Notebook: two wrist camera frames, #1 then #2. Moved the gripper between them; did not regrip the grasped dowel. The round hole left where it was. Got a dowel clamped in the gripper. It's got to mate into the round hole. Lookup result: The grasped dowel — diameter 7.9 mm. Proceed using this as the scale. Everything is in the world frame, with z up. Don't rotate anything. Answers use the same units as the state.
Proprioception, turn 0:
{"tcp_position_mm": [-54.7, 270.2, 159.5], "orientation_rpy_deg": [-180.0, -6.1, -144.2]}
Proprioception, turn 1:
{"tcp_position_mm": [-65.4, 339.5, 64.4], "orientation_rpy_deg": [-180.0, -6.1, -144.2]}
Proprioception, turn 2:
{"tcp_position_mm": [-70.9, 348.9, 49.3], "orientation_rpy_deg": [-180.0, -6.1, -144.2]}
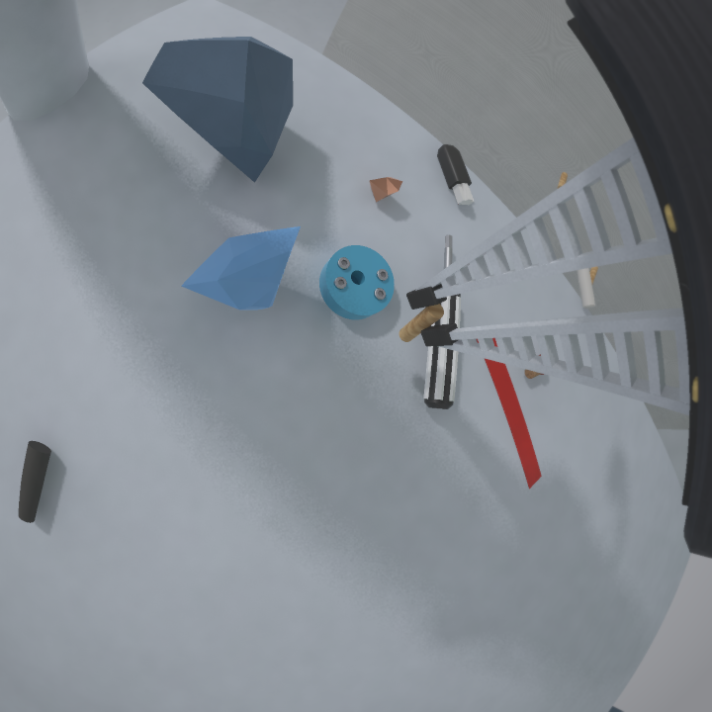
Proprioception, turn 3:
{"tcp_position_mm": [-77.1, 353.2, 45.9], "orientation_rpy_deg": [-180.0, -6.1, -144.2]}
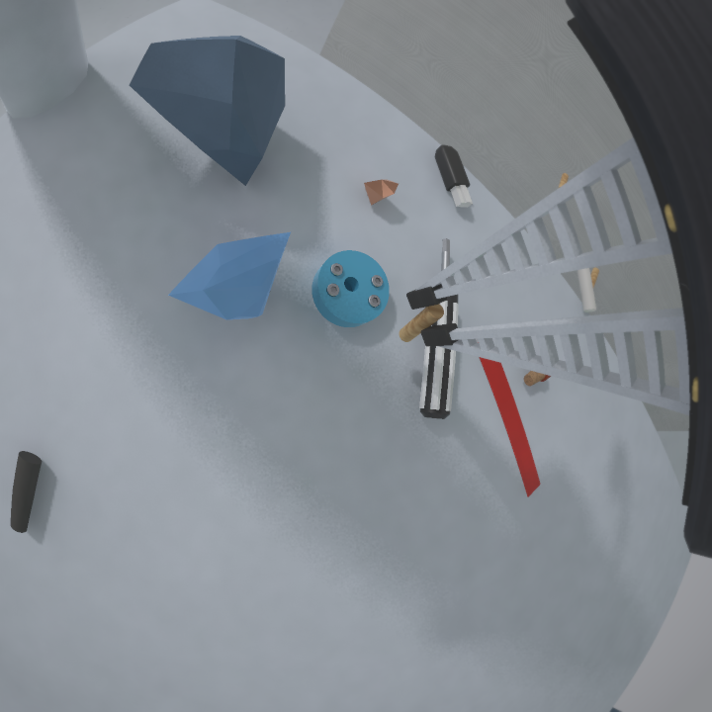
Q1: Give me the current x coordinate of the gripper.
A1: -77.1 mm

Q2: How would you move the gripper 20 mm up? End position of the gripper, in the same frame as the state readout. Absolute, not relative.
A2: [-77.1, 353.2, 65.9]

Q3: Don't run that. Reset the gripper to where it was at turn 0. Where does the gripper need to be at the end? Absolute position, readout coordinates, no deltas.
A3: [-54.7, 270.2, 159.5]
